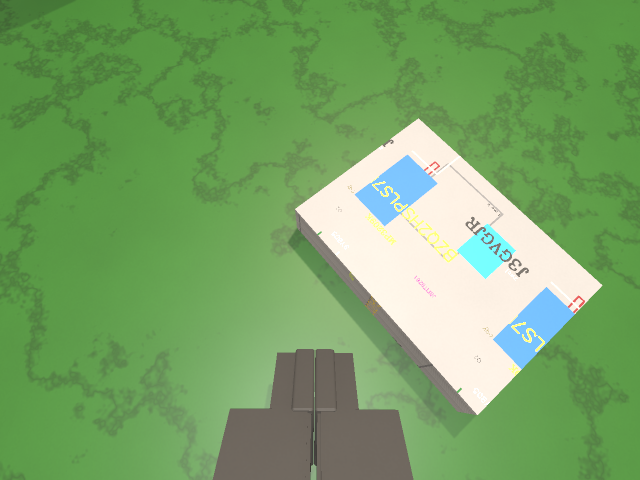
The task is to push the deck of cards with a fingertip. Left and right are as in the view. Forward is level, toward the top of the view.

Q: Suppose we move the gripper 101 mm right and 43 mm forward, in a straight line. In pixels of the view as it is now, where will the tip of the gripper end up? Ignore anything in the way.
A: (573, 259)

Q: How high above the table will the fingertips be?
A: 15 mm

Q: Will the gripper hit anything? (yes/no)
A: yes

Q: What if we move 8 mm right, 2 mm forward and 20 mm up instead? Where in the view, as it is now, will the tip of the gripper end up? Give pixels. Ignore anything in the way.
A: (340, 367)
